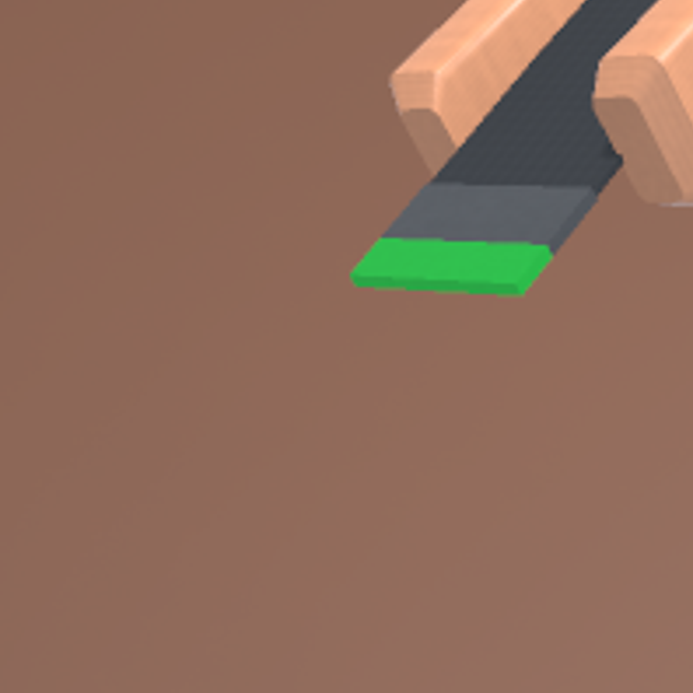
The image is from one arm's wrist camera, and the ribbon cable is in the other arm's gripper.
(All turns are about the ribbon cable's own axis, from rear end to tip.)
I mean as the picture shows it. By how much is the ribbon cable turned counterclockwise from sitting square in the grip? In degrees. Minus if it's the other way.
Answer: -5

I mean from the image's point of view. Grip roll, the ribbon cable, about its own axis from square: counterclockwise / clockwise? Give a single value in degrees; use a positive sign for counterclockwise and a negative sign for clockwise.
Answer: -5

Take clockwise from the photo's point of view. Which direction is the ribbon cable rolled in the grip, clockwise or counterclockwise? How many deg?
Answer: 5 degrees clockwise
